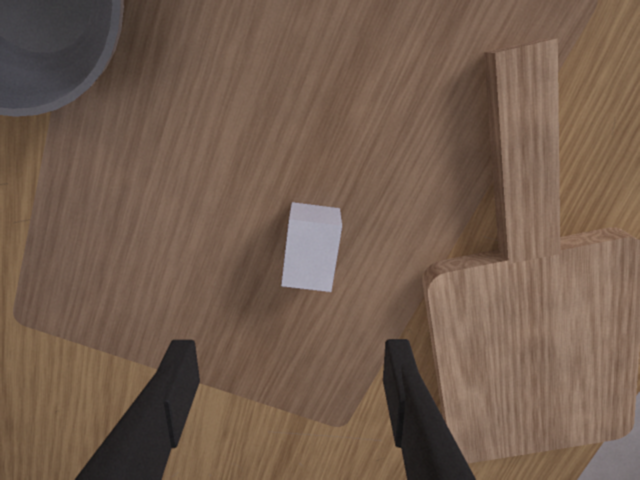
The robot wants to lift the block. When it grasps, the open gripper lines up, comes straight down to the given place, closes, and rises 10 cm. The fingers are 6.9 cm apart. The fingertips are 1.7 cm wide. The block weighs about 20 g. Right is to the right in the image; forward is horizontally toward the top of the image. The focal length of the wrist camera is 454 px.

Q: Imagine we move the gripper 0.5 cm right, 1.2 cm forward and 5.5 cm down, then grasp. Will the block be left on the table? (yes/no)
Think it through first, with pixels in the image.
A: Open fingertips: [234, 266] and [381, 266]
Their height above the table: 3.0 cm
Way in: clear.
Between the pads: nothing. They close 0.5 cm short of it.
Answer: yes

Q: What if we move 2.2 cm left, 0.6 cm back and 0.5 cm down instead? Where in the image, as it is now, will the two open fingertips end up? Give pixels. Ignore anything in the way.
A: [144, 366] and [323, 365]

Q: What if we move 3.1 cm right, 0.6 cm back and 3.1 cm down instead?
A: [287, 325] and [444, 325]

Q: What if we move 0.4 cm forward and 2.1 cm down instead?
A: [209, 319] and [377, 319]

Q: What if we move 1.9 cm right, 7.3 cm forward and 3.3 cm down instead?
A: [250, 145] and [434, 145]

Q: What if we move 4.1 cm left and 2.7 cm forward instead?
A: [71, 298] and [269, 298]

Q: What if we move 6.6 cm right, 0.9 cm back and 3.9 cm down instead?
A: [363, 322] and [514, 322]
